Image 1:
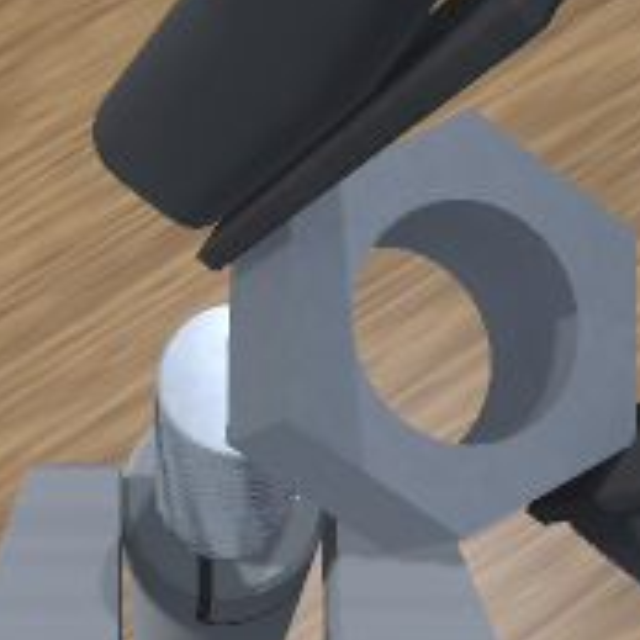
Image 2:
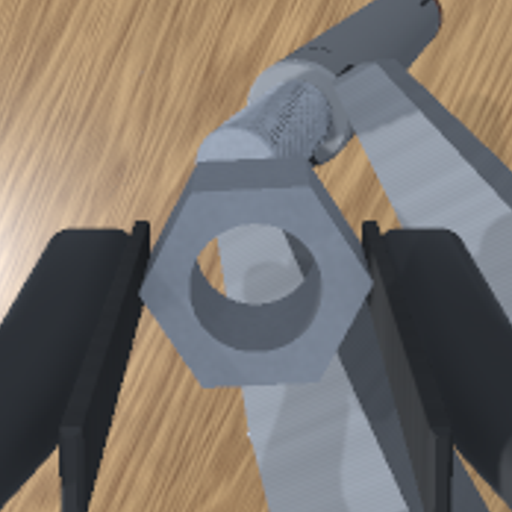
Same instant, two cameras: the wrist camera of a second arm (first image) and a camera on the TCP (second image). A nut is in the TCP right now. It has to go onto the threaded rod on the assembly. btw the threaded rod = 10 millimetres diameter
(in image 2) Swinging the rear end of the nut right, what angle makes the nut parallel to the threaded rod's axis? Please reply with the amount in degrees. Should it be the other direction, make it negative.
-18
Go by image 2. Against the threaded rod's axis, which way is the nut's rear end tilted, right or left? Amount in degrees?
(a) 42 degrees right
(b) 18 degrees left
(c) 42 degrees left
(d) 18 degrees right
d
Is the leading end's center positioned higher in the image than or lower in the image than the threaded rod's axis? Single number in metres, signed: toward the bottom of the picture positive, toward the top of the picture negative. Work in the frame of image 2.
+0.0008
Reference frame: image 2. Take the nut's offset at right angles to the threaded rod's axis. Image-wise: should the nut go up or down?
Up
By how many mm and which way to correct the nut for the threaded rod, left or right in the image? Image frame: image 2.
8.0 mm left
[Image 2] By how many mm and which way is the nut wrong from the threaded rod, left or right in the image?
8.0 mm right
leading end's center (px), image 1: (388, 357)
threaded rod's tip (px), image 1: (239, 378)
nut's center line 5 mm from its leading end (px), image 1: (433, 337)
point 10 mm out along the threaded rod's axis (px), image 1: (248, 313)
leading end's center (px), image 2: (255, 246)
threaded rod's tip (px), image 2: (235, 170)
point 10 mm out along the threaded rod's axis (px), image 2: (201, 200)
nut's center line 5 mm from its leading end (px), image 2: (255, 270)
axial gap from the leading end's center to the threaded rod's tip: 0.0172 m
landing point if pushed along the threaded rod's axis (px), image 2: (307, 185)
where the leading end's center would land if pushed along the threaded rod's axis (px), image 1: (350, 463)
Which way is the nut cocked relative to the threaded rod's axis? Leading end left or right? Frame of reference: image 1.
left
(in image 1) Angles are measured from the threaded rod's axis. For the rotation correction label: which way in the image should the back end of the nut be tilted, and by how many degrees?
Left, 17°
